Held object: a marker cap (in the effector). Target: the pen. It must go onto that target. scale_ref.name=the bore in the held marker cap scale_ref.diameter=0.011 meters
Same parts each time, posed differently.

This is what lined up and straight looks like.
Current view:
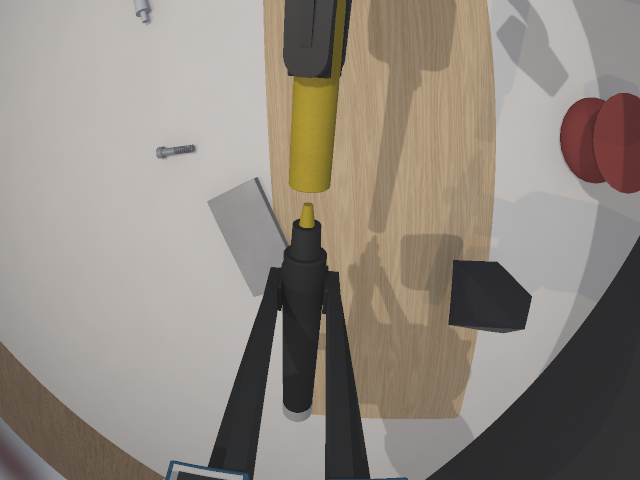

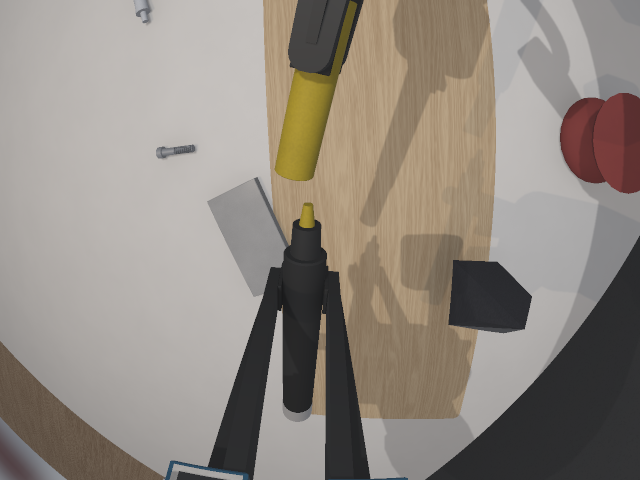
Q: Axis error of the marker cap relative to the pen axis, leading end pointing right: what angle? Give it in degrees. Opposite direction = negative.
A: -9
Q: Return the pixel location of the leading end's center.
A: (294, 172)
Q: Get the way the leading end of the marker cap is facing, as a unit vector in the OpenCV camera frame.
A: [-0.22, 0.82, 0.52]

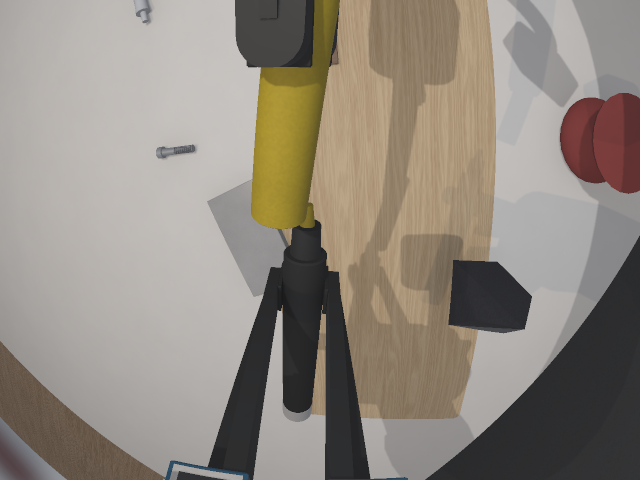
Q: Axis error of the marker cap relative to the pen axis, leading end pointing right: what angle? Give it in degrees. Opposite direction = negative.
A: -4
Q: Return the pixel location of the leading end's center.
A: (278, 214)
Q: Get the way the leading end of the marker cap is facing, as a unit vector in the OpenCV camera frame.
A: [-0.14, 0.81, 0.57]

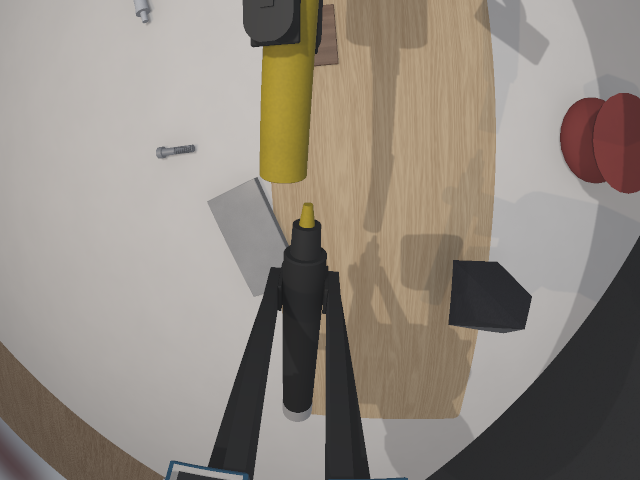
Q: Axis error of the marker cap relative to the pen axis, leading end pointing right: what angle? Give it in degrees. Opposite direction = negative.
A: 0
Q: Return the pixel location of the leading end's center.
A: (283, 175)
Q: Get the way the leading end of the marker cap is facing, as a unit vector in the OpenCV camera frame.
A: [-0.07, 0.87, 0.50]

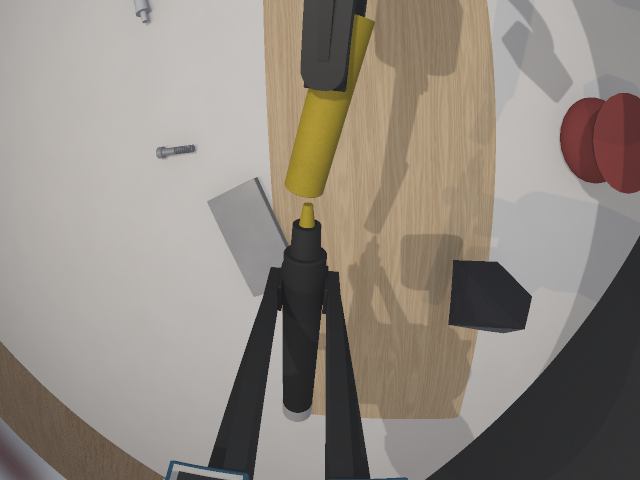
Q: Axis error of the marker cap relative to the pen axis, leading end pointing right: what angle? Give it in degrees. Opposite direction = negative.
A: -11
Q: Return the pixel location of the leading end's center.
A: (303, 188)
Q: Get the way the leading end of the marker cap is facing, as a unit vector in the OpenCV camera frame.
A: [-0.26, 0.81, 0.53]

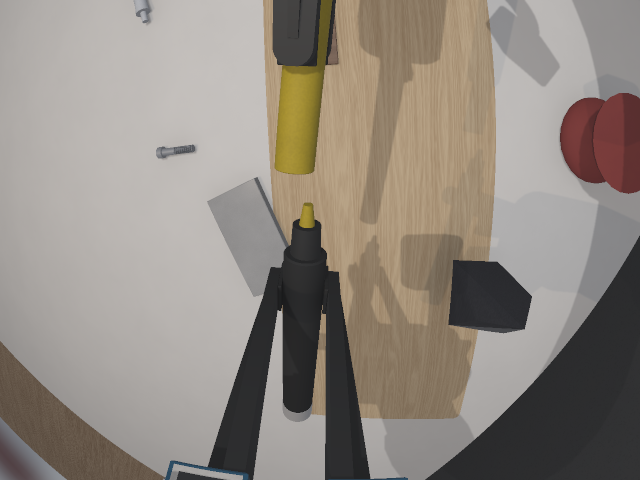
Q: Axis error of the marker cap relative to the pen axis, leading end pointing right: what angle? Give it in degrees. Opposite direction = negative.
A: -2
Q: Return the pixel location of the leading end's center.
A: (294, 169)
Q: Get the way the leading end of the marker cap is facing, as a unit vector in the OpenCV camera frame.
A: [-0.10, 0.90, 0.43]

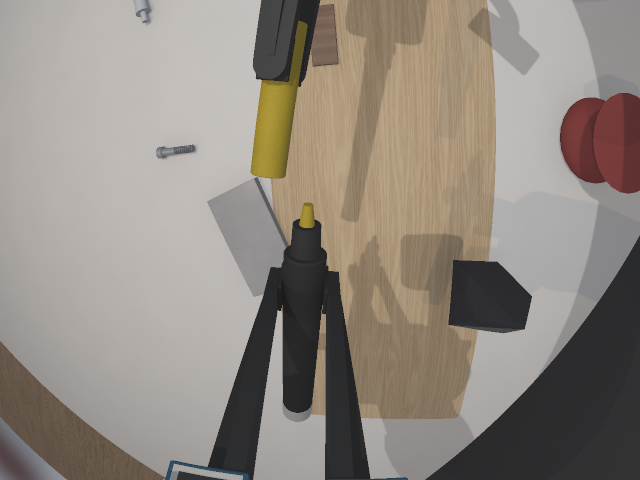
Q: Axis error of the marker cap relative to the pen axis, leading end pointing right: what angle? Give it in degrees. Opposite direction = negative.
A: -5
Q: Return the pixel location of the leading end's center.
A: (267, 174)
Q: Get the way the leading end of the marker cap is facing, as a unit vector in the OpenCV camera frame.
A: [-0.15, 0.93, 0.34]

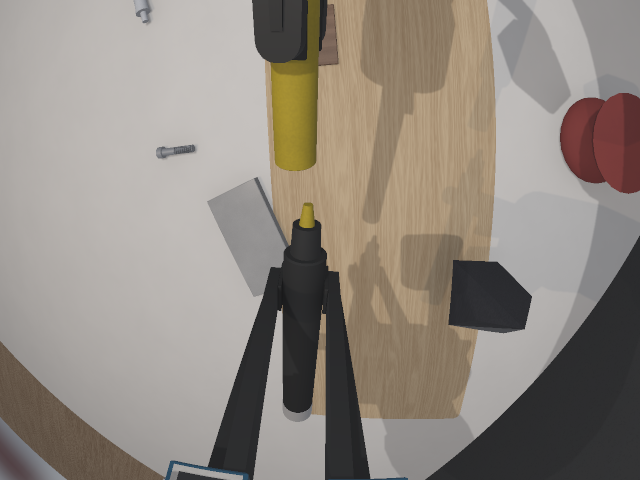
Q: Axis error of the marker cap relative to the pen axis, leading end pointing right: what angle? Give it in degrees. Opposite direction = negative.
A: 3
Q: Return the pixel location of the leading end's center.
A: (295, 161)
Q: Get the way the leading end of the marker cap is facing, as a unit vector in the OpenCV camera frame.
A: [-0.02, 0.75, 0.66]
